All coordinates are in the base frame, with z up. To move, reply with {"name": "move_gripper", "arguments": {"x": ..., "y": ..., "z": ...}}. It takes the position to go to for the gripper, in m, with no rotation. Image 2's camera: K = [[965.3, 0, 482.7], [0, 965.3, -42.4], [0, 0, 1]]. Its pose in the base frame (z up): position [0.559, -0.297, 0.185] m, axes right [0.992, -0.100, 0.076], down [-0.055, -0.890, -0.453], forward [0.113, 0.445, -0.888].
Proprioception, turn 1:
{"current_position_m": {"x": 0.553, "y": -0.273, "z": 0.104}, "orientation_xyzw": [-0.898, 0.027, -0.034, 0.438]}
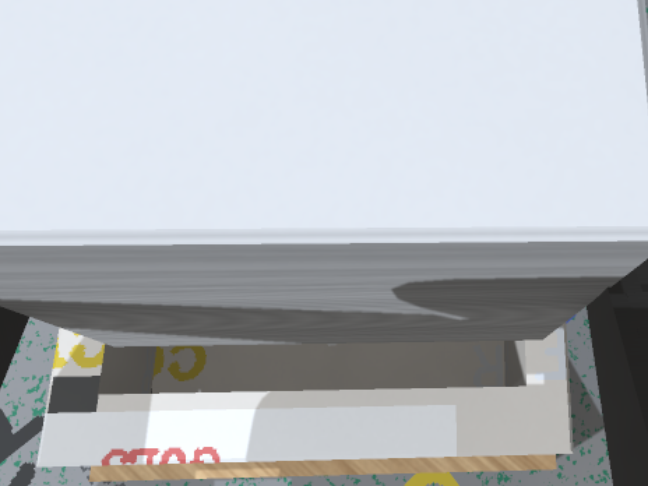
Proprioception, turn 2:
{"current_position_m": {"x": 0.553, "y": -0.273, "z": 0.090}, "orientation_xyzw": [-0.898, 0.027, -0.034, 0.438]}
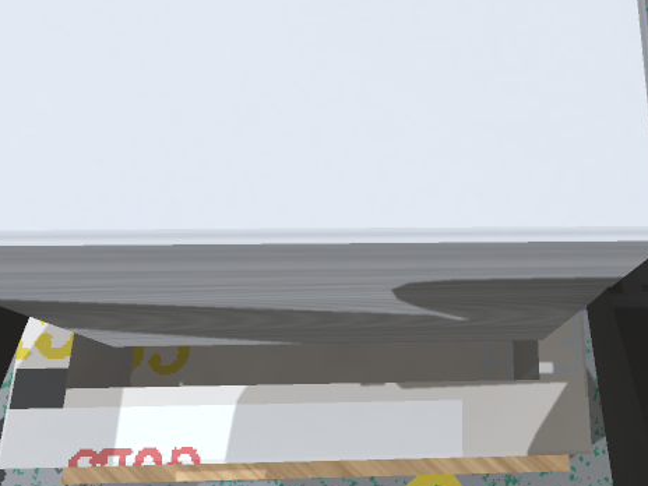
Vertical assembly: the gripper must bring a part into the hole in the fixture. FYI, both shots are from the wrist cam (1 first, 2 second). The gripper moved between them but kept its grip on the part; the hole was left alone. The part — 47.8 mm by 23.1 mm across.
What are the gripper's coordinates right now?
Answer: {"x": 0.553, "y": -0.273, "z": 0.090}
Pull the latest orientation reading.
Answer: [-0.898, 0.027, -0.034, 0.438]
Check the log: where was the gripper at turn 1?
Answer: {"x": 0.553, "y": -0.273, "z": 0.104}
